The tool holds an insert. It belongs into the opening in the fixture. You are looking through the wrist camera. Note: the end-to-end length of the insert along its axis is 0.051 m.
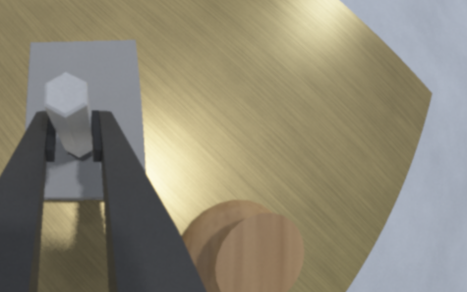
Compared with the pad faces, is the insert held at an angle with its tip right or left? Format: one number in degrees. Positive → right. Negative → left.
5

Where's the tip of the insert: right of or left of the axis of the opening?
left

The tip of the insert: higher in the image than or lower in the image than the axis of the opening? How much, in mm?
0 mm

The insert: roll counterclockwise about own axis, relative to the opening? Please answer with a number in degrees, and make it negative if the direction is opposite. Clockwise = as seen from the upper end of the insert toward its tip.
0

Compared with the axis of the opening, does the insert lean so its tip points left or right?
right

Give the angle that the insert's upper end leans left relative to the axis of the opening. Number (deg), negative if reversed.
2

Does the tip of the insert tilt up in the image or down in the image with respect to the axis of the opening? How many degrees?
1° down

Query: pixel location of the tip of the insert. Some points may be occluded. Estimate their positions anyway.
[79, 142]

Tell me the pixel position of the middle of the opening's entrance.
[82, 145]

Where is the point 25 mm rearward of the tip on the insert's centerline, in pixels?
[74, 123]

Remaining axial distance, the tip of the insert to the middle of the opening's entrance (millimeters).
Can't tell exactly when looking along the axis: probably 1 to 15 mm. A side view would help.

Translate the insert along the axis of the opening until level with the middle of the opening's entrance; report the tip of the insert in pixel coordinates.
[79, 144]

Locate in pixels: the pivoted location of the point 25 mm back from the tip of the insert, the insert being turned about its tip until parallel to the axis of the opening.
[77, 125]
